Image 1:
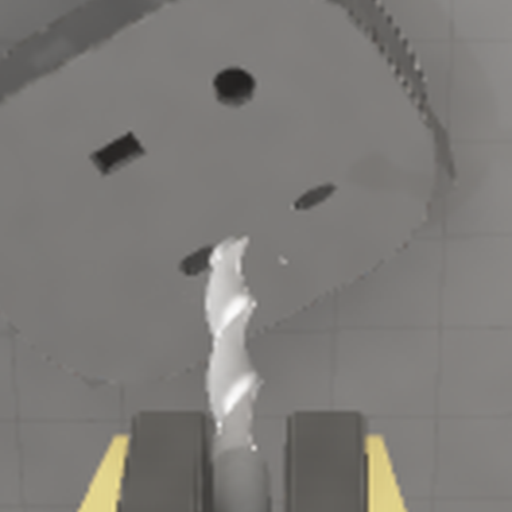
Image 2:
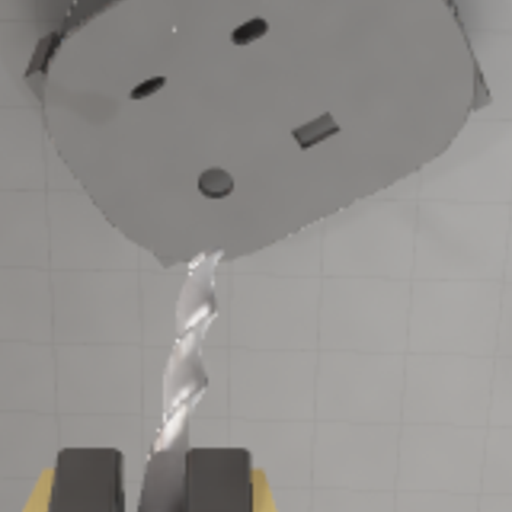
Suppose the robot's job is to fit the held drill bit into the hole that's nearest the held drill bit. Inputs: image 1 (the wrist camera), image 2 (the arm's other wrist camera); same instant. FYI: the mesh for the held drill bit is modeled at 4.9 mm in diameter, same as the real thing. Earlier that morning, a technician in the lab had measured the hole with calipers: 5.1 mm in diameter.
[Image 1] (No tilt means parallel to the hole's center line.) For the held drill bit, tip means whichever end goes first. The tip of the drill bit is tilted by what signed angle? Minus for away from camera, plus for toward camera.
-2.8°
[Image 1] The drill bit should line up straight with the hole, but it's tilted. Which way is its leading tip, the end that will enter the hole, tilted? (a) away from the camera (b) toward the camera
a
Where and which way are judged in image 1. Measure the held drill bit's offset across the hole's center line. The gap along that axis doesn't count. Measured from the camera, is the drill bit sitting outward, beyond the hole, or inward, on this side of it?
Outward
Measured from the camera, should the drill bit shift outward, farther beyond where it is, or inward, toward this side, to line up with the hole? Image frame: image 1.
Inward
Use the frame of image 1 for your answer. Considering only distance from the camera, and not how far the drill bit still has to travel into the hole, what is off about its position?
It is too far from the camera
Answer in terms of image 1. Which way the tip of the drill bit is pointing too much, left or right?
It points too much to the left.
